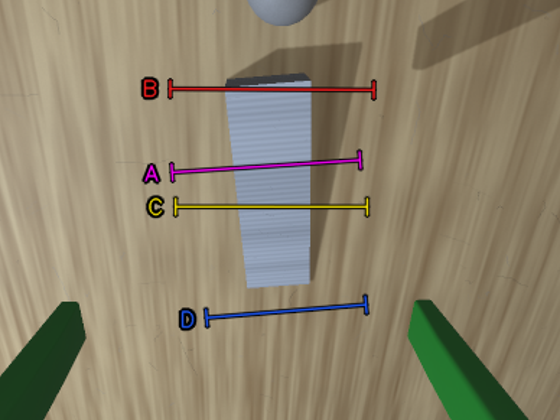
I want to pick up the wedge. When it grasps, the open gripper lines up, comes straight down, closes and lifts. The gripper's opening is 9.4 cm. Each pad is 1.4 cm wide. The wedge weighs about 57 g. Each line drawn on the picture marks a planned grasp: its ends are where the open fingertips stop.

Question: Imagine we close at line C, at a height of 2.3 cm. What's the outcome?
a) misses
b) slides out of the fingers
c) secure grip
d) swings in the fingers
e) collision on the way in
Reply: a
